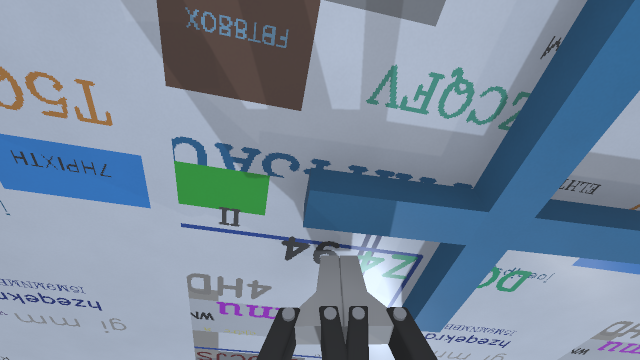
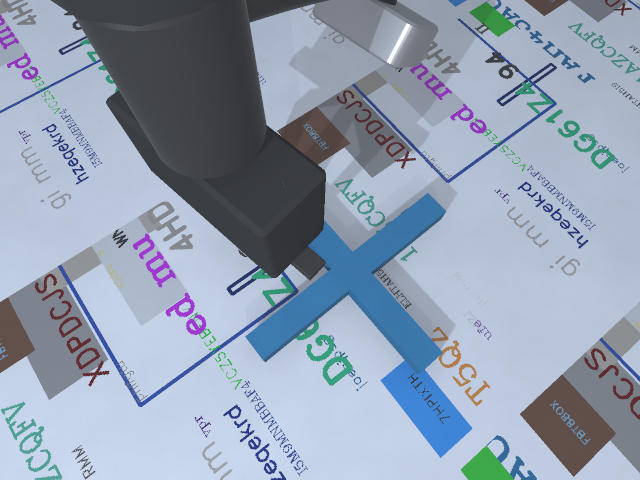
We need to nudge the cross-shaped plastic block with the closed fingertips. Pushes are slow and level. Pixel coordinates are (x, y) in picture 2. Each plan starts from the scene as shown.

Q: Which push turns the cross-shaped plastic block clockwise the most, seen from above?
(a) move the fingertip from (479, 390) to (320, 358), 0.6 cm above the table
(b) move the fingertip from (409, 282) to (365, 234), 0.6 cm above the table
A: (a)
